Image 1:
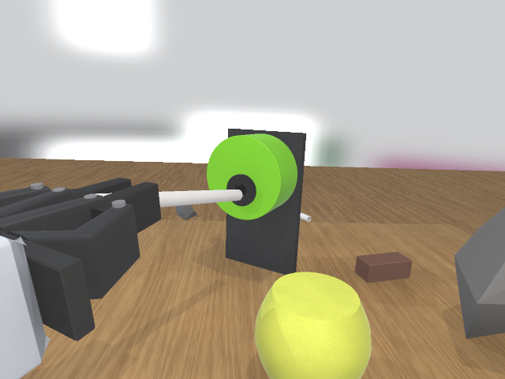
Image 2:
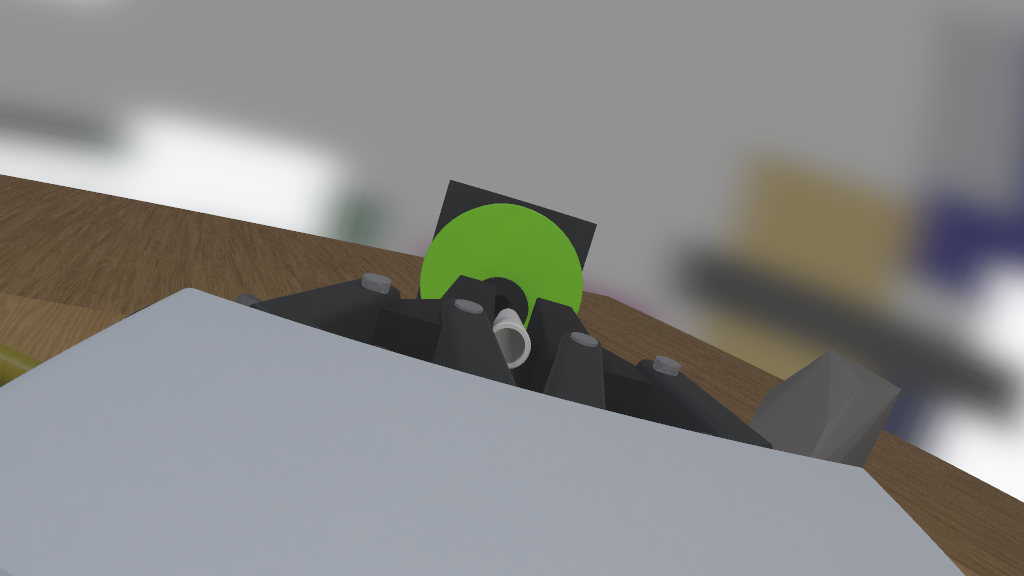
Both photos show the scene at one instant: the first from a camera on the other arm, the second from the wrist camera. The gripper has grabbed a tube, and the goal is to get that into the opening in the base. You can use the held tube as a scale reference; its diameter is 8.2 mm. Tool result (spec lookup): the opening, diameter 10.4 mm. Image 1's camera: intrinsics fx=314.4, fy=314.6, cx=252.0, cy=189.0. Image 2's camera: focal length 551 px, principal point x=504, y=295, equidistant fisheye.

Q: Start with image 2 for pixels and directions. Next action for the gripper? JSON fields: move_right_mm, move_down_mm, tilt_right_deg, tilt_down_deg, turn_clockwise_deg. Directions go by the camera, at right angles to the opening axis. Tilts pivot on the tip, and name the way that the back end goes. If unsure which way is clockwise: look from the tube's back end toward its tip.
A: {"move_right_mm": -4.2, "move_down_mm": -1.7, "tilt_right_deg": 0, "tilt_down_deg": 10, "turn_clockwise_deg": 0}
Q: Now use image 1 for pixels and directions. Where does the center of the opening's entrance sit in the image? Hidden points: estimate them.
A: x=240, y=190
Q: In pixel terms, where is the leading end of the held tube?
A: x=237, y=195
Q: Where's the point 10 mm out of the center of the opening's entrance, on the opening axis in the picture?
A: x=233, y=193
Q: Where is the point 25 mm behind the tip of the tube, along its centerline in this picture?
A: x=216, y=196
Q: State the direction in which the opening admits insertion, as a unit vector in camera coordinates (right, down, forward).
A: [0.47, -0.19, 0.86]
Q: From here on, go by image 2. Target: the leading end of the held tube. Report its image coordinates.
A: x=507, y=319
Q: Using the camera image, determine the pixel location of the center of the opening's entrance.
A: x=497, y=309
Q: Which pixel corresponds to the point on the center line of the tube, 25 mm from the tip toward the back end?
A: x=507, y=322
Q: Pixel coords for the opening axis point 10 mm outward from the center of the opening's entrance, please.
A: x=496, y=314
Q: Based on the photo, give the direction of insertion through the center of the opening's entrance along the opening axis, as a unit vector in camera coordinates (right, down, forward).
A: [0.00, -0.17, 0.98]
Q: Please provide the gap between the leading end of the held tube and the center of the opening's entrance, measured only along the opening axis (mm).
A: 11
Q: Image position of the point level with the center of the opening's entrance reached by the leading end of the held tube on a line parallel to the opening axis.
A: x=507, y=313
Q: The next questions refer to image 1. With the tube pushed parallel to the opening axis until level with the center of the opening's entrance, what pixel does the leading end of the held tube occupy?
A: x=245, y=191
